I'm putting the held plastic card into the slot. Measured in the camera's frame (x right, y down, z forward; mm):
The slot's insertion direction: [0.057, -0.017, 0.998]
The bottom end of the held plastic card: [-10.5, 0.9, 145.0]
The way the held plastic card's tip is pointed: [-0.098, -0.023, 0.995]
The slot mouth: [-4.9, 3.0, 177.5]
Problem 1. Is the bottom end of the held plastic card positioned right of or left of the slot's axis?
left
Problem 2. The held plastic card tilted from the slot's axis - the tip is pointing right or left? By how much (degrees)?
9 deg left
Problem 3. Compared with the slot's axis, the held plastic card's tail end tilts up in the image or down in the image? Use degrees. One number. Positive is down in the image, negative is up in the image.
0
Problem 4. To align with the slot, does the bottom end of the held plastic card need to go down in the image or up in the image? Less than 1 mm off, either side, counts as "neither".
down
